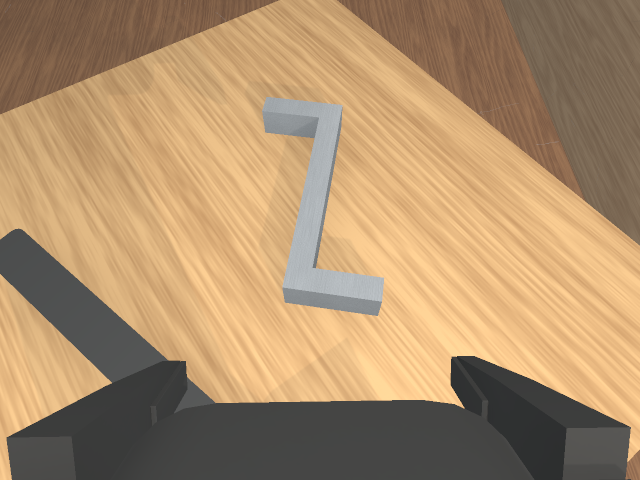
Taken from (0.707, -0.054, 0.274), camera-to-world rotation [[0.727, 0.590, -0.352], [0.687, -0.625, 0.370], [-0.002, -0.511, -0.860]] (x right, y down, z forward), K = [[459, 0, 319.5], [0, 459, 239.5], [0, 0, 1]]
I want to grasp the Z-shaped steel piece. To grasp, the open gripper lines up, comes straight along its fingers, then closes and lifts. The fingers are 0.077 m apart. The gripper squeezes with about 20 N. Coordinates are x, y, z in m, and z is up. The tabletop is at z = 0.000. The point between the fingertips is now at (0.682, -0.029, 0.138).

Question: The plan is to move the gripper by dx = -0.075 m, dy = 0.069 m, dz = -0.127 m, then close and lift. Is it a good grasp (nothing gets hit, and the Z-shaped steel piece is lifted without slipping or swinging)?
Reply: No

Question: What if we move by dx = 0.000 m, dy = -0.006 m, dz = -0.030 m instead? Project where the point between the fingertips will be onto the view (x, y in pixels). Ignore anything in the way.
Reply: (307, 407)

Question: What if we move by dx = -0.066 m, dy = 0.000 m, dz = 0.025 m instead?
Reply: (157, 196)

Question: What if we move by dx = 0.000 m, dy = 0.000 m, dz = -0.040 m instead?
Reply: (319, 401)

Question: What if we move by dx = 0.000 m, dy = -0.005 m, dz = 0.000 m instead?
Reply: (306, 386)

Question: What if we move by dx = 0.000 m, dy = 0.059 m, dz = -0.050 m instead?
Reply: (413, 302)
